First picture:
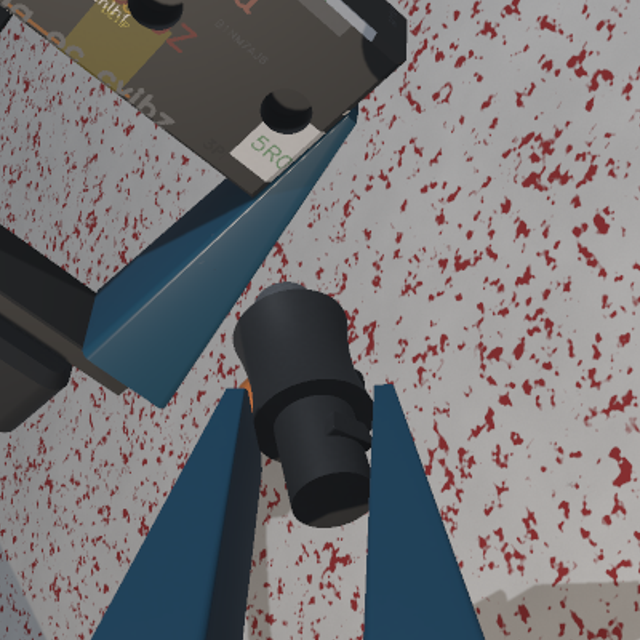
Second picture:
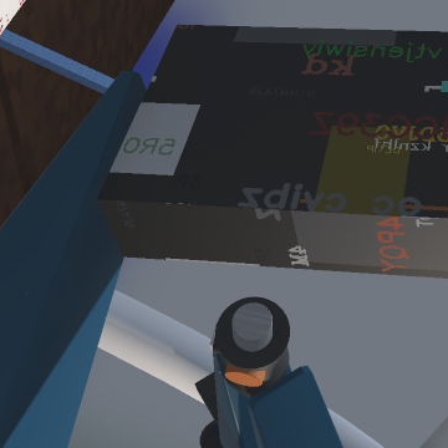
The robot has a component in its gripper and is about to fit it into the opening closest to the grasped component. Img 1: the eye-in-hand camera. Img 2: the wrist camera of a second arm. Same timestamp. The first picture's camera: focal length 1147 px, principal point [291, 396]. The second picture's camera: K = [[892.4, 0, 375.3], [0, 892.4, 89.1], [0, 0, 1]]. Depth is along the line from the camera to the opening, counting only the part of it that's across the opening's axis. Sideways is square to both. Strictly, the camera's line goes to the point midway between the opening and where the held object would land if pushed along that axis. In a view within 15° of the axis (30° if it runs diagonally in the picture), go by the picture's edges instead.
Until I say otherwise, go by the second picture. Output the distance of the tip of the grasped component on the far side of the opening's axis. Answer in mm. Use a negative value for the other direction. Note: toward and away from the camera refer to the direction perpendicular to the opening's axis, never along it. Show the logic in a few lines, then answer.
The second picture: tip at [252, 321], opening at [207, 173]
The first picture: tip at [282, 304], opening at [286, 112]
Let g be the gap along the axis, d the offset away from the second picture's camera, and s the offset to the right in the second picture
s ≈ -0.2 mm
In the second picture it looks 34.7 mm out along the axis: 0.69 g - 0.72 d = 34.7
In the first picture it looks 3.7 mm across the axis (right is positive): 0.88 d - 0.47 s = 3.7
Solving: g = 54.6 mm, d = 4.1 mm
Answer: 4.1
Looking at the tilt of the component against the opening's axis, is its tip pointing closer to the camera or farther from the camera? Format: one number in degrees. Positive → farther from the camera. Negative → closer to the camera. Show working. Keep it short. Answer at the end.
Tip at [252, 321]
30 mm back along its center line: [254, 365]
If it were straight, that would be at [272, 387]
The difference has a component of 25.3 px farther from the camera
At about 3.56 px/mm, that's 25.3 / 3.56 = 7.1 mm
Its back end leans asin(7.1 / 30) = 14° that way, so its tip points closer to the camera
Answer: -14
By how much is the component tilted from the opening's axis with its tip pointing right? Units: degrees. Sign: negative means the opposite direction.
5
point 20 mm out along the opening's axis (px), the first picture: [276, 175]
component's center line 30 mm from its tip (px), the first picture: [321, 452]
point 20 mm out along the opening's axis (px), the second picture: [228, 241]
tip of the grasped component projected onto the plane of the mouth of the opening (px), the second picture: [202, 158]
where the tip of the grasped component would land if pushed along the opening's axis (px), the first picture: [307, 106]
